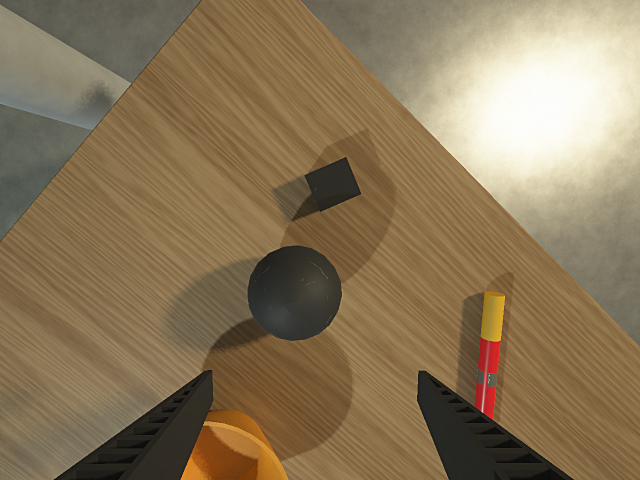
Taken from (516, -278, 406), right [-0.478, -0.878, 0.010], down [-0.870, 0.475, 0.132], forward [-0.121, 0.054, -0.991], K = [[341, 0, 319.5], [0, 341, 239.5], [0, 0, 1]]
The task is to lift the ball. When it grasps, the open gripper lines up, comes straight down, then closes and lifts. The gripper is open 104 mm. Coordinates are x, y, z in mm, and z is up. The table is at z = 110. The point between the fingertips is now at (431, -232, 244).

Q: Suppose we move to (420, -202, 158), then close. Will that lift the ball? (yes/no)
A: no

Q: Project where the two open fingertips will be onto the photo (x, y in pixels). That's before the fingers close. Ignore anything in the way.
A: (221, 352) and (357, 352)

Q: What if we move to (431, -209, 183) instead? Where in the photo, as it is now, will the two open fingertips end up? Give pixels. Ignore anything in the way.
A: (211, 351) and (362, 351)

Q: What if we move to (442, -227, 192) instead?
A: (222, 331) and (381, 331)

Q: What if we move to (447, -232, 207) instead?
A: (217, 330) and (388, 330)

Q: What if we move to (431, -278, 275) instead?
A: (287, 376) and (540, 376)

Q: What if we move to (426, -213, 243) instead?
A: (187, 409) and (389, 409)

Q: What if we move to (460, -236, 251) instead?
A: (185, 340) and (404, 340)
